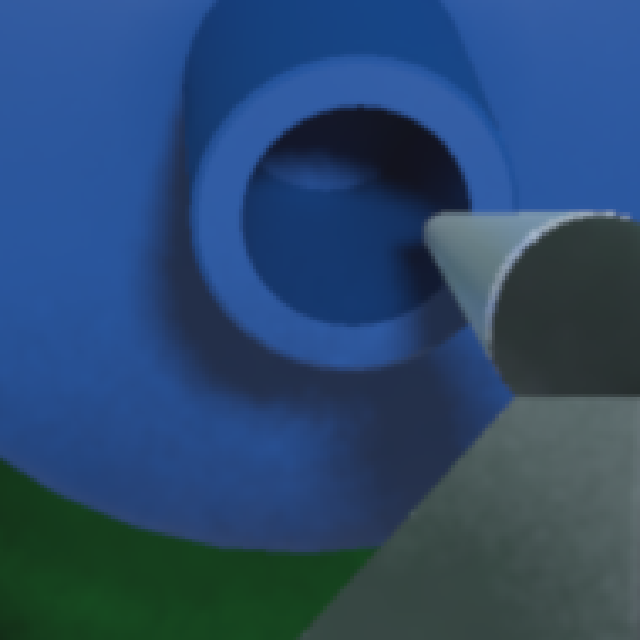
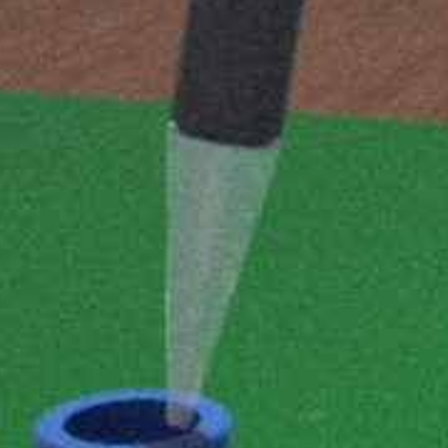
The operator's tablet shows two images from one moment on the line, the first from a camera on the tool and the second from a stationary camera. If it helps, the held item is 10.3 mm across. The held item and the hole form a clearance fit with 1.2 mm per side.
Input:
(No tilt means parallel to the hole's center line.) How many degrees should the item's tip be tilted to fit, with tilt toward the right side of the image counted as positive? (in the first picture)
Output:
11°
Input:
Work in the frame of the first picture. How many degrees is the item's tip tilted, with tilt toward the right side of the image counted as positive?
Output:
-11°
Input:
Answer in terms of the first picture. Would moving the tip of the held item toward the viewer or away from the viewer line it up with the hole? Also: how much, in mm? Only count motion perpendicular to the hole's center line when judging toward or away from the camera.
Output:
2.1 mm toward
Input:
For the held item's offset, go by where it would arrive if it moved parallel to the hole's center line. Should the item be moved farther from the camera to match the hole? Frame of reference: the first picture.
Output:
No
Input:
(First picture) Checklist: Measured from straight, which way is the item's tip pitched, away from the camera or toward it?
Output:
The tip is pitched 5° away from the camera.
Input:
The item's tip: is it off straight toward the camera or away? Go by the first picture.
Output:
Away, by 5°.
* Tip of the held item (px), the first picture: (442, 233)
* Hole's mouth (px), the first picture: (356, 216)
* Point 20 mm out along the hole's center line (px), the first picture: (383, 332)
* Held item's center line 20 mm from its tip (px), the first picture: (546, 293)
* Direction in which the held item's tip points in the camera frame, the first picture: [-0.33, -0.08, 0.94]
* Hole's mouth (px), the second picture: (131, 421)
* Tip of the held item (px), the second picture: (177, 423)
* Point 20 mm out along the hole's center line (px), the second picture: (120, 214)
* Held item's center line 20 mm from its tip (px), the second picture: (211, 213)
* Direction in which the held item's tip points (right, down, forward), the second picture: [-0.18, 0.97, 0.17]
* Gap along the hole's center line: 0.4 mm
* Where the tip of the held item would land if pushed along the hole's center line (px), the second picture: (178, 427)
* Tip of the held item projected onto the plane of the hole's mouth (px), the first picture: (441, 231)
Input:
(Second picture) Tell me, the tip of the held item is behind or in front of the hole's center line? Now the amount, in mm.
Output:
2.4 mm in front
